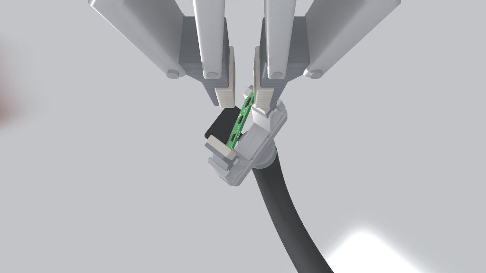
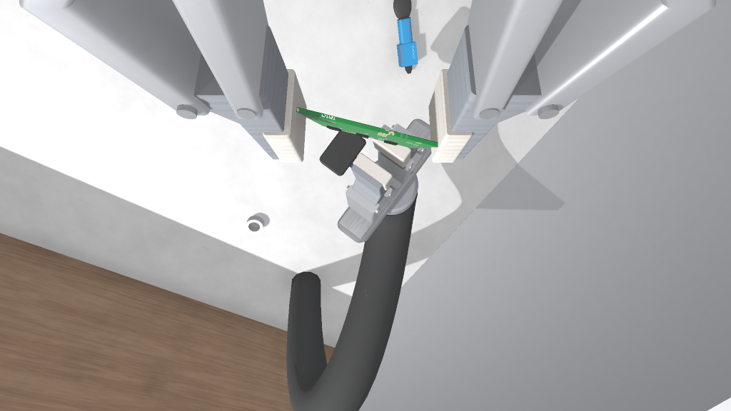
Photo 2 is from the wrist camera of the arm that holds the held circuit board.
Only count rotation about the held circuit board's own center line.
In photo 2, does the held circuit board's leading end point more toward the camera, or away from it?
Away
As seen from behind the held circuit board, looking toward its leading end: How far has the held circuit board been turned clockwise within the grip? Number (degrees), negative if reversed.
14
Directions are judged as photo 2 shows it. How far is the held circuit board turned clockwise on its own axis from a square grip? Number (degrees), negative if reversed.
14
